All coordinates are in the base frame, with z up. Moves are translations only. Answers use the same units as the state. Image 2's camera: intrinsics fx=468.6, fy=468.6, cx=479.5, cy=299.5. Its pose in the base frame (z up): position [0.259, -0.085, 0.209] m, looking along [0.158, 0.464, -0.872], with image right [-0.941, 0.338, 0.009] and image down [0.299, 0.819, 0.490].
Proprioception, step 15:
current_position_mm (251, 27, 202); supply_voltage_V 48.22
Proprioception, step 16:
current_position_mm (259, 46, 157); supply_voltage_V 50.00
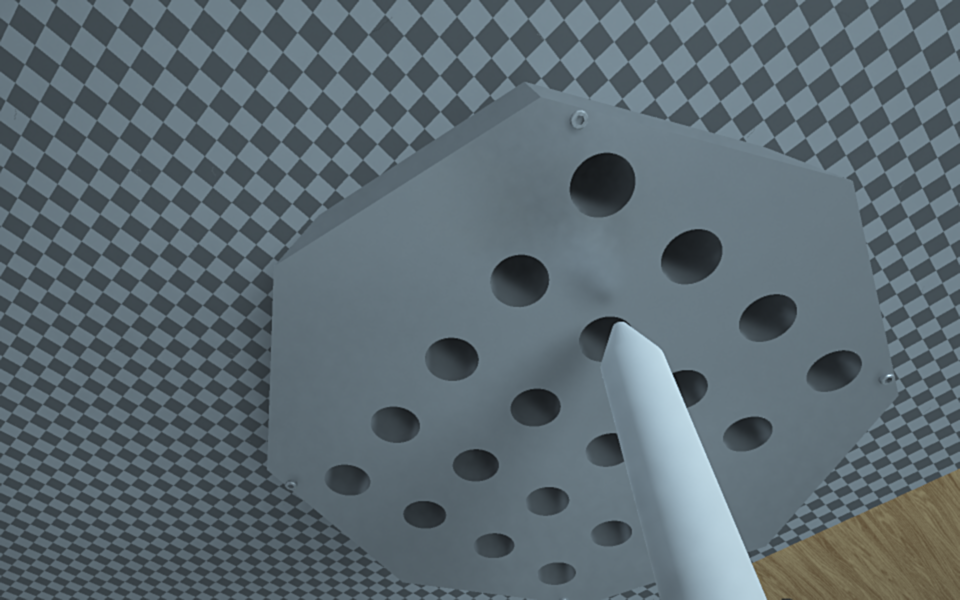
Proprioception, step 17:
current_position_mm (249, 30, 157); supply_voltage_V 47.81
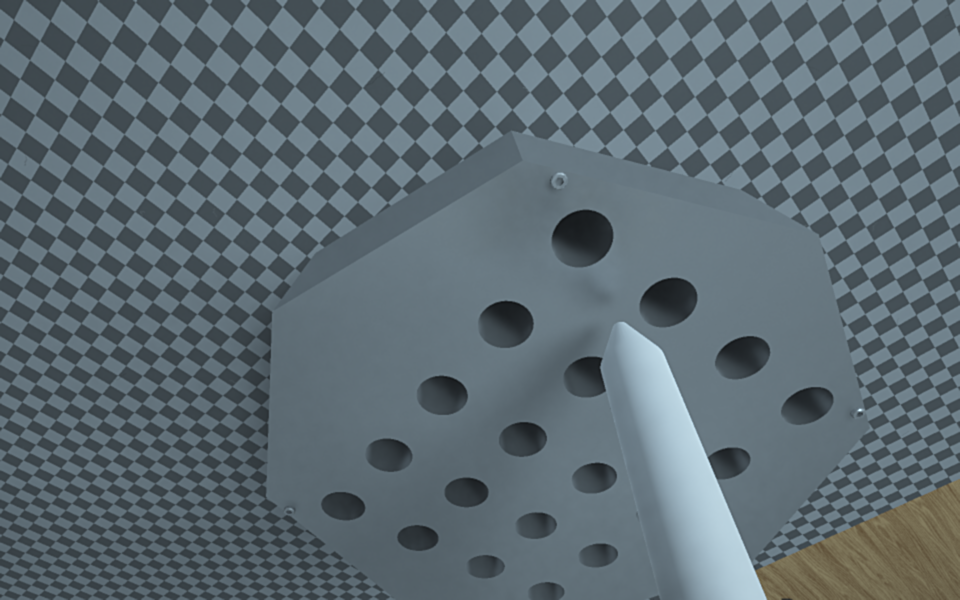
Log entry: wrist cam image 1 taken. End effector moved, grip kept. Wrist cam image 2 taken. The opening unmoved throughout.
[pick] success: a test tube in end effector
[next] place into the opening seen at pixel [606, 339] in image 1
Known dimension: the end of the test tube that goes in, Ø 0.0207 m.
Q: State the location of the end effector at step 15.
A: (251, 27, 202)

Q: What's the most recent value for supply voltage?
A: 47.81 V
